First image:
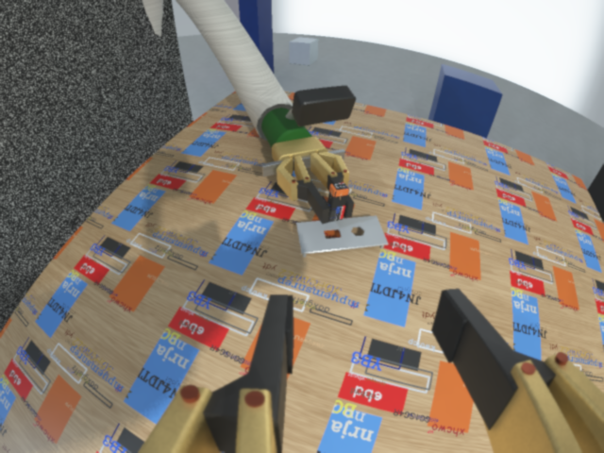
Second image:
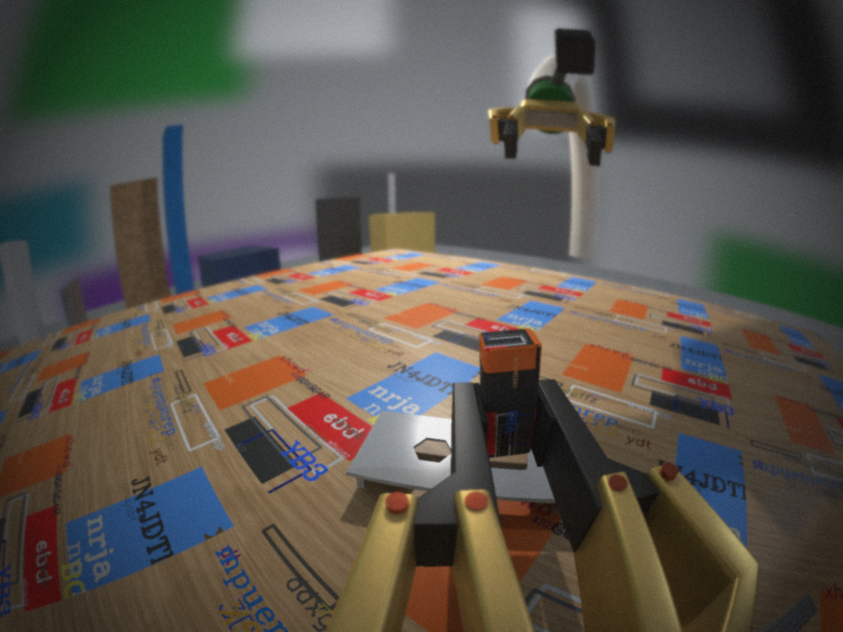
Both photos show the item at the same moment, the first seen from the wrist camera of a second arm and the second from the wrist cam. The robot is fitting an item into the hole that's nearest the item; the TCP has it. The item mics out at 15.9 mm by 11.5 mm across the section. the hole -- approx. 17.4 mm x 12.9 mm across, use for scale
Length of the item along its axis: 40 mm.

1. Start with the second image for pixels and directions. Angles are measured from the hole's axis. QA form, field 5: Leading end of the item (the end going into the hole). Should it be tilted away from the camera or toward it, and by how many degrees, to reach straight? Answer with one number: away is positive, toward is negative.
-3.6°
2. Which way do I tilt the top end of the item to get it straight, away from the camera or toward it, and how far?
Away from the camera, 3.6 degrees
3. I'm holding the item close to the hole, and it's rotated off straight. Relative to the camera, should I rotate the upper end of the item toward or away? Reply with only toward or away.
away
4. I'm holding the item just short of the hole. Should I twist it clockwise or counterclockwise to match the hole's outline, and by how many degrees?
Clockwise, 11.7 degrees.
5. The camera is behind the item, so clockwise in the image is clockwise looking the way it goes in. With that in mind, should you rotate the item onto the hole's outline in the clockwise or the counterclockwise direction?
Rotate it in the clockwise direction.
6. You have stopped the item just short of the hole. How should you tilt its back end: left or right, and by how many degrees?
Right, 3.9°
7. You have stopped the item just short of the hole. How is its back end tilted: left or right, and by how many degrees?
Left, 3.9°
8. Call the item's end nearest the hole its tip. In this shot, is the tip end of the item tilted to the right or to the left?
It's tilted to the right.
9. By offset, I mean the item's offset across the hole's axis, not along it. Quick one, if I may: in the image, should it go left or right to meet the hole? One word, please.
right
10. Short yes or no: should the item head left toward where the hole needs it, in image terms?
No
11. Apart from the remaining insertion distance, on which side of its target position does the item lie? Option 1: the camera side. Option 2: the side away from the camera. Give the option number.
1
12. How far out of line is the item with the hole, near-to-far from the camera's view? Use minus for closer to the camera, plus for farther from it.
-9 mm
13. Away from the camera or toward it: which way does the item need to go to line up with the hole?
away
